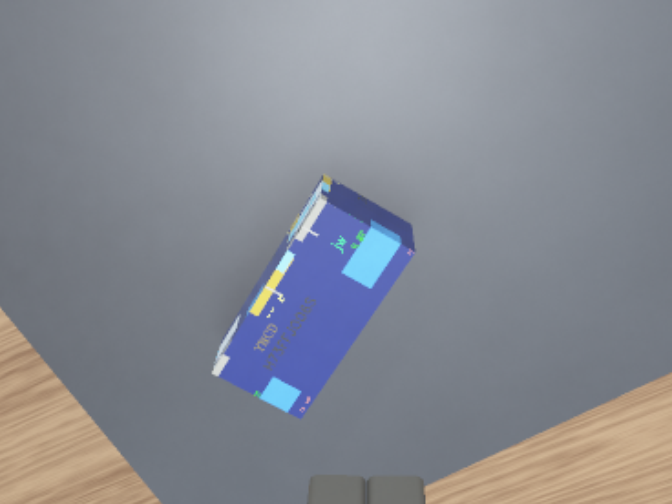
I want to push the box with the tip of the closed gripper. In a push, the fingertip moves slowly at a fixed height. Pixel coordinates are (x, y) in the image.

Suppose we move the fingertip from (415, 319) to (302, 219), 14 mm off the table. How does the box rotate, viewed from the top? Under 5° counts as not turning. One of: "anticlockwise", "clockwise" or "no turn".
anticlockwise
